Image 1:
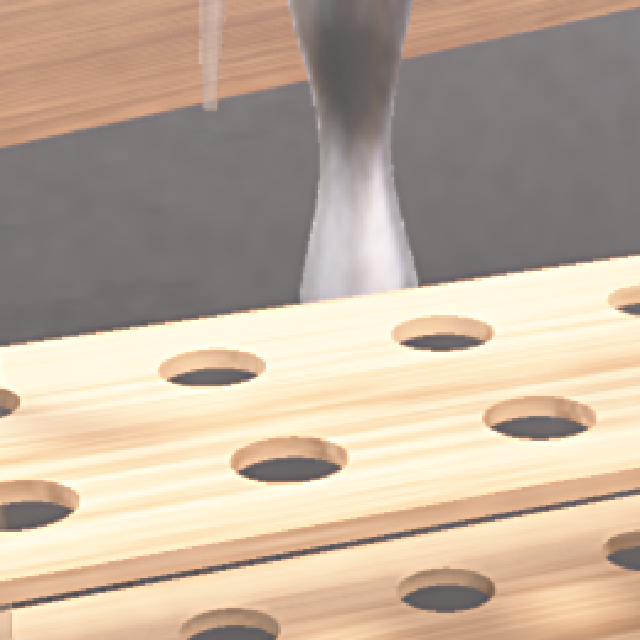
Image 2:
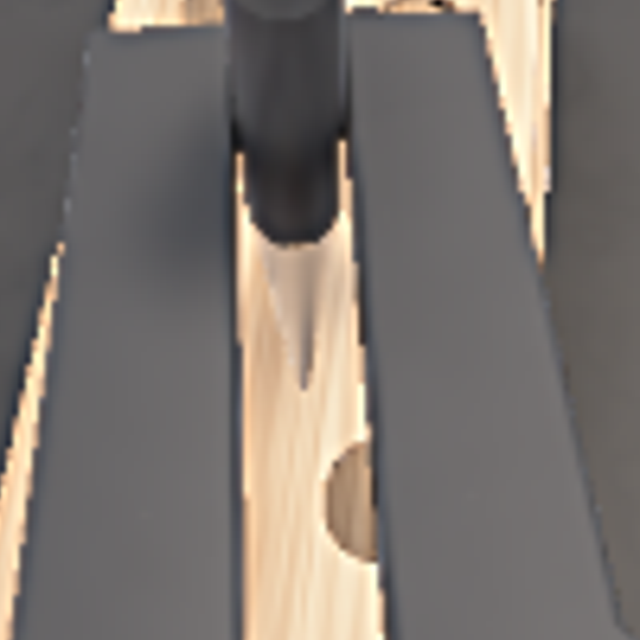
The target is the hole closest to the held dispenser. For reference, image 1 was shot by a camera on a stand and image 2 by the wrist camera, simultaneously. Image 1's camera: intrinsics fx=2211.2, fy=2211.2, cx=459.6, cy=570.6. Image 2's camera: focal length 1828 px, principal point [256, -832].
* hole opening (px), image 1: [212, 367]
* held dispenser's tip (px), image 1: [209, 109]
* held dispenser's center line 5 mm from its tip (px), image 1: [211, 51]
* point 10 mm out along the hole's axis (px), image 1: [205, 266]
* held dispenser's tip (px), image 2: [302, 382]
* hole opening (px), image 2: [374, 499]
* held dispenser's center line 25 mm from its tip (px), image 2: [298, 302]
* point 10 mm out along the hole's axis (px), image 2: [364, 457]
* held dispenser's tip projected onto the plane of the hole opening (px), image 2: [332, 495]
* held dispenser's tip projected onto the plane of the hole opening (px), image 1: [226, 382]
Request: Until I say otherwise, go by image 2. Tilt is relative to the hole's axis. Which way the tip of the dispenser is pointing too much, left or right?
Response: It points too much to the left.
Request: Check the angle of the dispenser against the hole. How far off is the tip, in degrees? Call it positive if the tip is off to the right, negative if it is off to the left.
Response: -3.2°
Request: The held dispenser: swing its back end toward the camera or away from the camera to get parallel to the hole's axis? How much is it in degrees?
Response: 10.1° away
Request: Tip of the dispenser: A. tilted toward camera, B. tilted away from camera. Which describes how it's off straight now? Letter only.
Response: B
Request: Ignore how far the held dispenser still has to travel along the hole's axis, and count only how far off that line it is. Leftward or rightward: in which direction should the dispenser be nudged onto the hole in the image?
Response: Rightward
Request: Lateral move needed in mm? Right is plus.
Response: 4 mm
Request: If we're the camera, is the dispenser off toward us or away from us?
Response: away from us
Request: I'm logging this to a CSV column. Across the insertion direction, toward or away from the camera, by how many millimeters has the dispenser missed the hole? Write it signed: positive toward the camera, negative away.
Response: -1
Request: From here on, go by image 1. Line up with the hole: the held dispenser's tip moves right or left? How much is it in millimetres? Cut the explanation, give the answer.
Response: 1 mm left
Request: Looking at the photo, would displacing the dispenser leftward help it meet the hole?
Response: Yes
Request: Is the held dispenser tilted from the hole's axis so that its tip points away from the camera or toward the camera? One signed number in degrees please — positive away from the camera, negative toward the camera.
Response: -8.9
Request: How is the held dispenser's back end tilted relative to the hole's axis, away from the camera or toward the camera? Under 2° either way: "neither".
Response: away
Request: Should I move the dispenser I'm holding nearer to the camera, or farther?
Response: I should move it farther.
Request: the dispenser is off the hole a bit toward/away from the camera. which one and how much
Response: toward, 4 mm
